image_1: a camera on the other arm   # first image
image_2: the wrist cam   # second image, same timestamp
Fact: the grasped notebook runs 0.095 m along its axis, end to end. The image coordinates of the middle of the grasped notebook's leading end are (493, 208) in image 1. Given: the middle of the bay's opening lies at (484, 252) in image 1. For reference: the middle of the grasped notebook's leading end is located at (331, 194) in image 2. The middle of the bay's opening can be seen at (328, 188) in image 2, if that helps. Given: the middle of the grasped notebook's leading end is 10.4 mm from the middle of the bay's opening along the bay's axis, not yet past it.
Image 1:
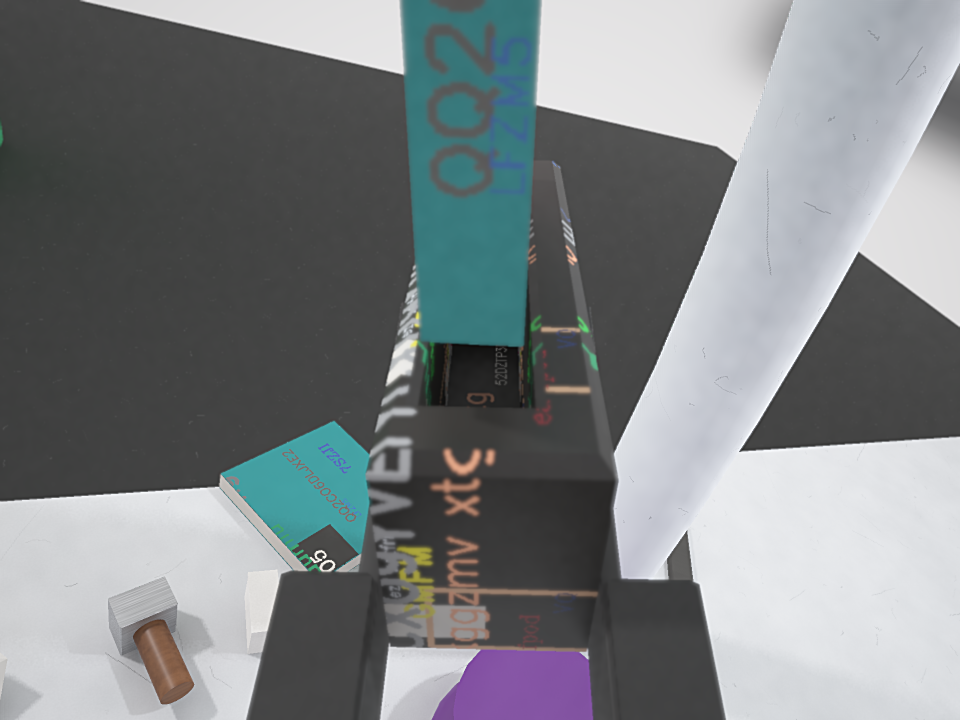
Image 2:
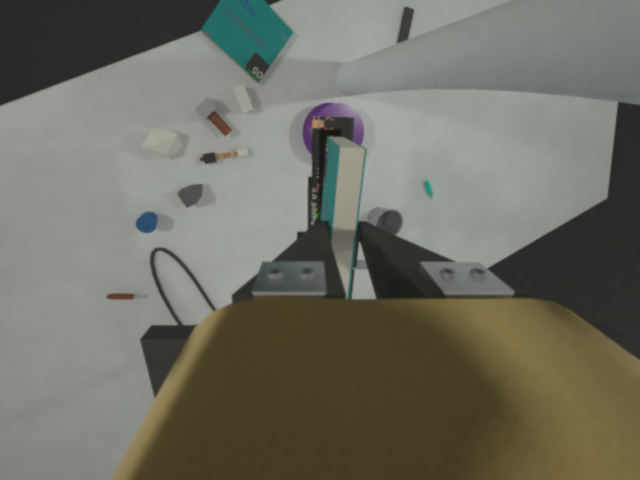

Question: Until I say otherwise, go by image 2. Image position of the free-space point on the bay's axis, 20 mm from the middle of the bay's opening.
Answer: (330, 193)
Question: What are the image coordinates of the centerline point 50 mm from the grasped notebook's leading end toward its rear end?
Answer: (336, 211)
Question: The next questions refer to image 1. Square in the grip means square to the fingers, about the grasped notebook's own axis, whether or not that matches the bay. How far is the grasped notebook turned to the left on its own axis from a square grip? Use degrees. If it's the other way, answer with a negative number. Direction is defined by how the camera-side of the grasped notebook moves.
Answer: 3
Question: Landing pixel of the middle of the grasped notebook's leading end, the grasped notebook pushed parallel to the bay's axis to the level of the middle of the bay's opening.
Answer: (492, 259)
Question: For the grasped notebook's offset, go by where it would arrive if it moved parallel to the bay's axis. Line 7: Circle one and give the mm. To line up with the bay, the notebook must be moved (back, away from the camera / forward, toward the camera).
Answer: Back, away from the camera, 2.9 mm
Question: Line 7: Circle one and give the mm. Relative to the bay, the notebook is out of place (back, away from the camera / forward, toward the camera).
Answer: Forward, toward the camera, 2.9 mm
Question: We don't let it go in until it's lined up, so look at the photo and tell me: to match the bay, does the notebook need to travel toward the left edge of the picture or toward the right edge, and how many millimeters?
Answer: Toward the left edge, 1.6 mm
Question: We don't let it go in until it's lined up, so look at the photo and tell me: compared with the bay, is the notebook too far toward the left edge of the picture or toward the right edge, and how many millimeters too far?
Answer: Toward the right edge, 1.6 mm
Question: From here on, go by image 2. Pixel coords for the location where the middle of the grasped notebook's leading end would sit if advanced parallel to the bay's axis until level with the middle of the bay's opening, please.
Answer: (330, 191)
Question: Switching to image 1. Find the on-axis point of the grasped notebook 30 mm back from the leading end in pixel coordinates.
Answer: (496, 28)
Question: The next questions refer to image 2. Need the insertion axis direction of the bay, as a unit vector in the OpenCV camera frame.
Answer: [-0.03, -0.37, 0.93]
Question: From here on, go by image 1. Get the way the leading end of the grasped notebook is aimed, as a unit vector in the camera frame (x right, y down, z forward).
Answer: [-0.01, 0.80, 0.60]
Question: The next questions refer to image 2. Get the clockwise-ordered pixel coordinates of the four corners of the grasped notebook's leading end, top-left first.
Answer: (327, 136), (344, 137), (334, 245), (319, 244)
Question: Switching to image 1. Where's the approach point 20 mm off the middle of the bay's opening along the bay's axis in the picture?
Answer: (485, 151)
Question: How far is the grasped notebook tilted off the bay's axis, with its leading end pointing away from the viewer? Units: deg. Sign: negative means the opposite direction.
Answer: 0
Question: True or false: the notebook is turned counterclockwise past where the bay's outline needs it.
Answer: False
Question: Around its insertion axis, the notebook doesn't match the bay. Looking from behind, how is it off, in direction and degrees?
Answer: Clockwise by 3°
